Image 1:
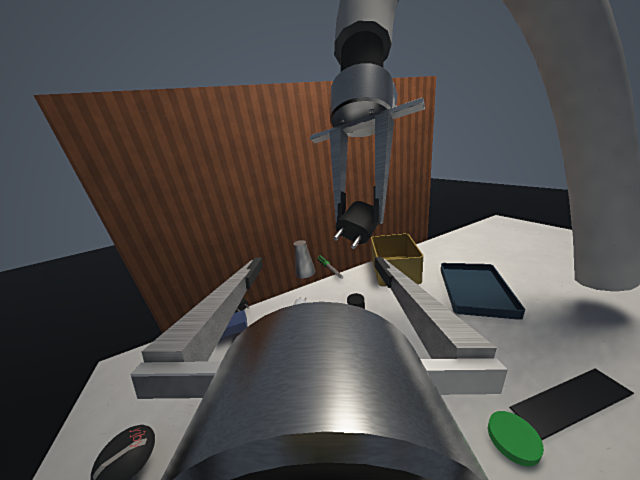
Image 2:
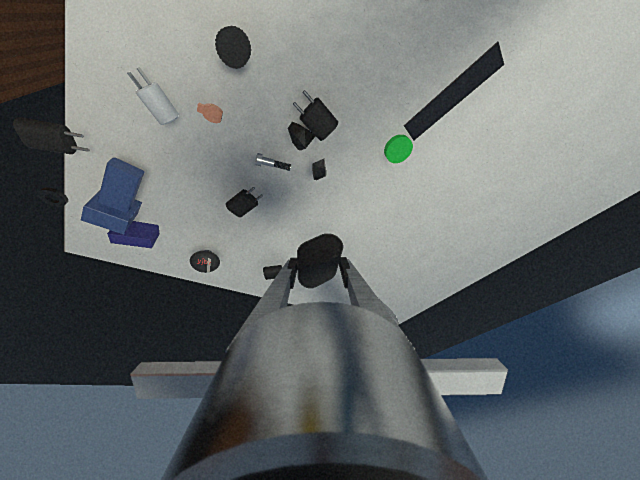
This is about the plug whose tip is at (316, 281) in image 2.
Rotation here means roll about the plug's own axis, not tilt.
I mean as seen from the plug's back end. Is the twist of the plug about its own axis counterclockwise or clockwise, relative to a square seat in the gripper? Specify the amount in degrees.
counterclockwise, 30°

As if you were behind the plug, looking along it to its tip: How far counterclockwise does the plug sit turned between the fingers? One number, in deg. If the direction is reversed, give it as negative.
30
